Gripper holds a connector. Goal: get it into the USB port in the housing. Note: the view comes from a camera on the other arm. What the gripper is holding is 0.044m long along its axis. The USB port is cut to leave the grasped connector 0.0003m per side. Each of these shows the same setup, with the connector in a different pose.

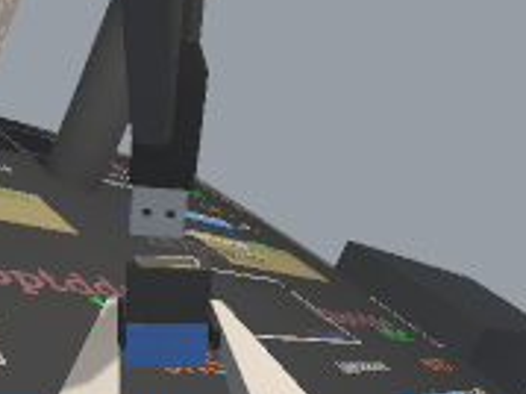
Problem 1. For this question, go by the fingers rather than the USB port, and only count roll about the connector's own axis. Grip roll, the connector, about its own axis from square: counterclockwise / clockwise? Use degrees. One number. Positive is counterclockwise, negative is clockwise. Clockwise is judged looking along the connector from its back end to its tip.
22

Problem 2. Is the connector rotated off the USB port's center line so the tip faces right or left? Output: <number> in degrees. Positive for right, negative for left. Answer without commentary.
-4

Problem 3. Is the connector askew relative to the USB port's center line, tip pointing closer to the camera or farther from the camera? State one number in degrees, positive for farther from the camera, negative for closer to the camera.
6

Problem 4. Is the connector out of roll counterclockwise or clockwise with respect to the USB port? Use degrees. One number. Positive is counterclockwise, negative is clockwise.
1
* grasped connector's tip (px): (154, 233)
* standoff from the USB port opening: 5.8 mm

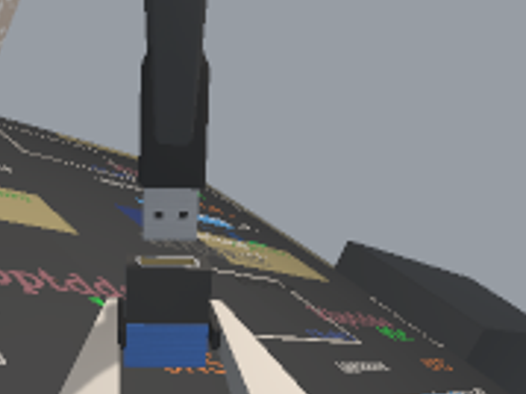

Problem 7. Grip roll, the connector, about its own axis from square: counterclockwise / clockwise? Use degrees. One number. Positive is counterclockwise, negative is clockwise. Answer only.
0

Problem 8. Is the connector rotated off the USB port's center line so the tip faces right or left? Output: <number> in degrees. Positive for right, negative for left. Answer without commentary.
0

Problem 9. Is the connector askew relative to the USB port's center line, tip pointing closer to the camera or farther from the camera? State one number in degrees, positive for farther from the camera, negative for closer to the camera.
0

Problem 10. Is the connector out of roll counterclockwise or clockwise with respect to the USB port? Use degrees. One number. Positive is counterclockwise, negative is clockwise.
0
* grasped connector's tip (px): (169, 237)
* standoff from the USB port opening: 5.6 mm
